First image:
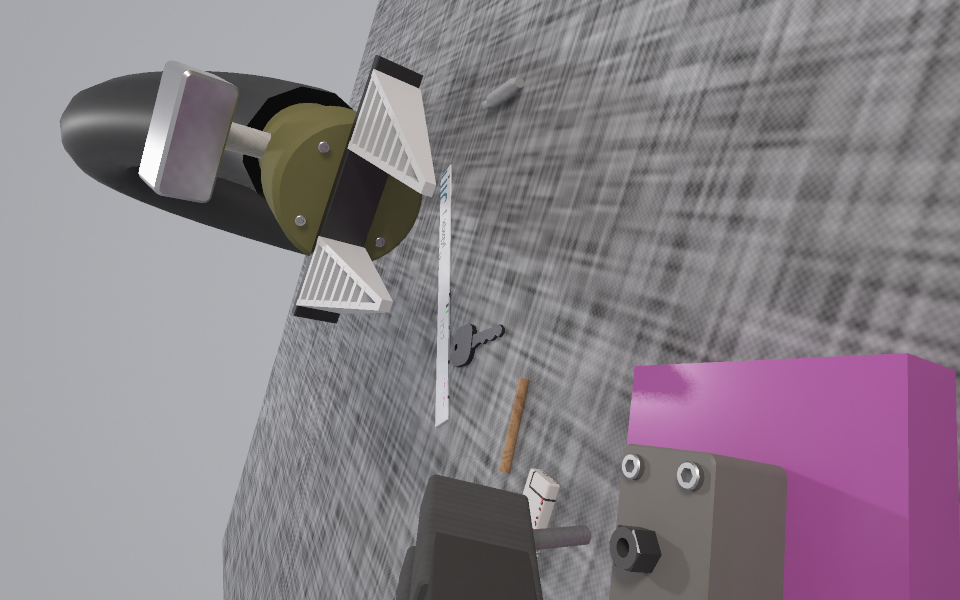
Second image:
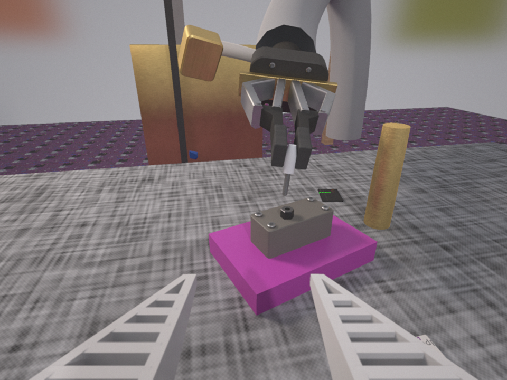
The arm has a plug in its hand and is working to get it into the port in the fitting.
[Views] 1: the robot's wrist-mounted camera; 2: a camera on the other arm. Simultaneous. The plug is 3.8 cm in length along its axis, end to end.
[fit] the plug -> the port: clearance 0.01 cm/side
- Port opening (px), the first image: (622, 547)
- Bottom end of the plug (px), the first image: (587, 534)
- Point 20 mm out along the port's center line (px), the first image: (550, 541)
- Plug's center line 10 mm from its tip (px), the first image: (549, 538)
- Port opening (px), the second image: (287, 209)
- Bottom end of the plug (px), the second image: (284, 195)
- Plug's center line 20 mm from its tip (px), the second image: (288, 169)
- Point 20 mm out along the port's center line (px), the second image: (288, 185)
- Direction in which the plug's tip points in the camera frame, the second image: [-0.11, 0.93, 0.35]
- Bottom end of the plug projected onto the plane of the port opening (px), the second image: (283, 208)
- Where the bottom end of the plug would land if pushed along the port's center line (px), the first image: (628, 538)
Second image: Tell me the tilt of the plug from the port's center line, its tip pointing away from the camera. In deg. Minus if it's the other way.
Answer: -5
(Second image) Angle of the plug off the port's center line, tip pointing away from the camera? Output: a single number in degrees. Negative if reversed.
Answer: -5
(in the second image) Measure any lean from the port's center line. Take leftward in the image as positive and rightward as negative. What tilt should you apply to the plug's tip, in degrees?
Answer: -6°
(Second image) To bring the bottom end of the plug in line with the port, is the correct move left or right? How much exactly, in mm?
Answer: 2.8 mm right
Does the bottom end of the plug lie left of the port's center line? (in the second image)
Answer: Yes
